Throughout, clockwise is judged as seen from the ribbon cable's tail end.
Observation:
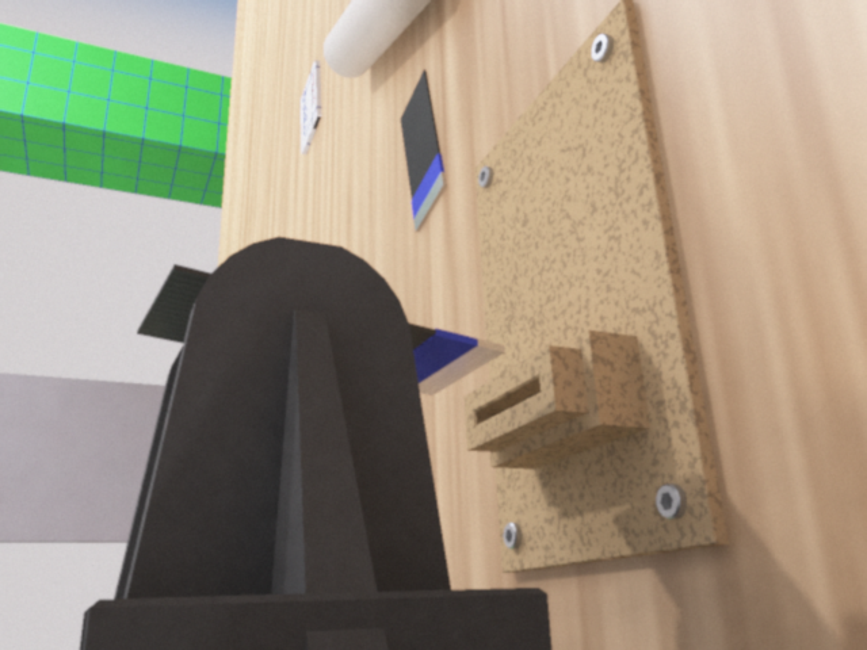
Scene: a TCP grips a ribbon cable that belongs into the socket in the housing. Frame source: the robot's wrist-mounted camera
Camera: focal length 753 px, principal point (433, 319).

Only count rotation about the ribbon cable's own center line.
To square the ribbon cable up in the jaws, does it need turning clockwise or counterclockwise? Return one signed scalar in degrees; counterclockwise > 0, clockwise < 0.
-5
